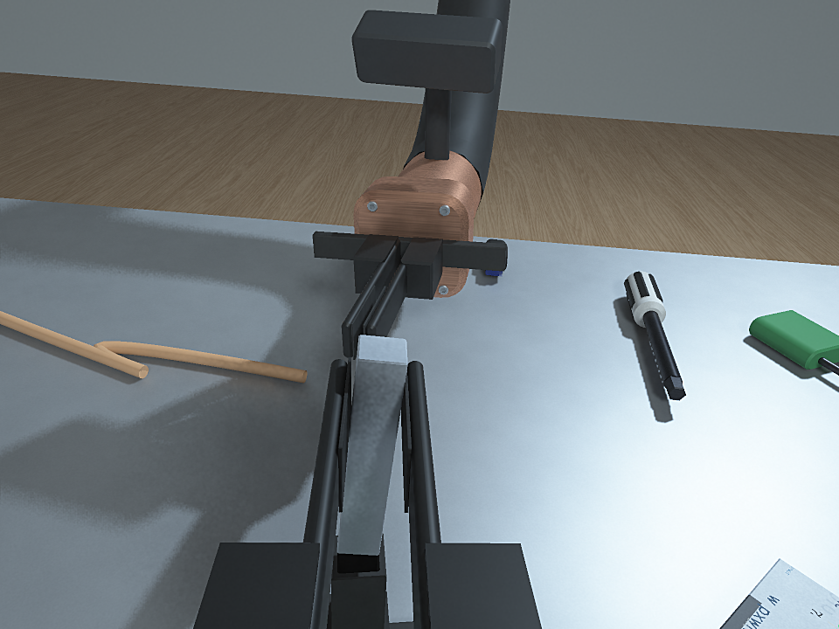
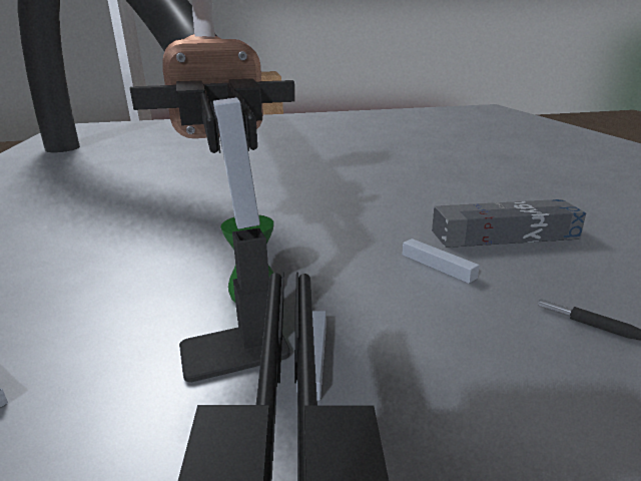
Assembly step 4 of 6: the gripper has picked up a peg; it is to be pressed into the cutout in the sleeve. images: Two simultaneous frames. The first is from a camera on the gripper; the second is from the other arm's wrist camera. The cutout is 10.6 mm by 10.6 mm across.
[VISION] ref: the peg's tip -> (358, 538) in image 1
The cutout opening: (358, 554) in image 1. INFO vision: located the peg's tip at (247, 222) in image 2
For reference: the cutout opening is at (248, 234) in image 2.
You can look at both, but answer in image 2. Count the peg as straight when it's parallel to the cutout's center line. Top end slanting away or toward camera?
toward

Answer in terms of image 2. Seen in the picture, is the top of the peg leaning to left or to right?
left

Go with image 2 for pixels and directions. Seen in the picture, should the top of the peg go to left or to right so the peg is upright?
right

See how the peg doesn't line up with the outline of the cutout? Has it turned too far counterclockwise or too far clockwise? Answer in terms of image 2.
clockwise

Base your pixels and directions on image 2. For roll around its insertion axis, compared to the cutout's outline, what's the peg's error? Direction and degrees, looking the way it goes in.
Clockwise 3.8°
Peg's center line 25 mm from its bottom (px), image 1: (368, 462)
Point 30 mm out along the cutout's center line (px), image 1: (359, 468)
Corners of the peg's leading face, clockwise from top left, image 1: (339, 521), (379, 524), (379, 556), (336, 554)
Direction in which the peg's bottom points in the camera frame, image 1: [-0.13, 0.88, 0.46]
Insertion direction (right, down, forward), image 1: [-0.06, 0.86, 0.50]
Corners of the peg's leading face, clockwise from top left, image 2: (235, 220), (256, 216), (260, 225), (238, 229)
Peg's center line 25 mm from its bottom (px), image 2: (238, 172)
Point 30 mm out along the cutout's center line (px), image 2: (243, 174)
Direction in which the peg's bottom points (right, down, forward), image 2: [0.08, 0.88, 0.47]
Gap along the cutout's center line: 6 mm
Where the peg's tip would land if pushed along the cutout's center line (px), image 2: (248, 234)
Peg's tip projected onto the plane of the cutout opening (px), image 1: (358, 554)

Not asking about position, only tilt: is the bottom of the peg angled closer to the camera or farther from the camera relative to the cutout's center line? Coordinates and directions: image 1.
Closer

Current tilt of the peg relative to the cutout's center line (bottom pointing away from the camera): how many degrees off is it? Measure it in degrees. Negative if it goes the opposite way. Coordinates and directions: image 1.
-1.9
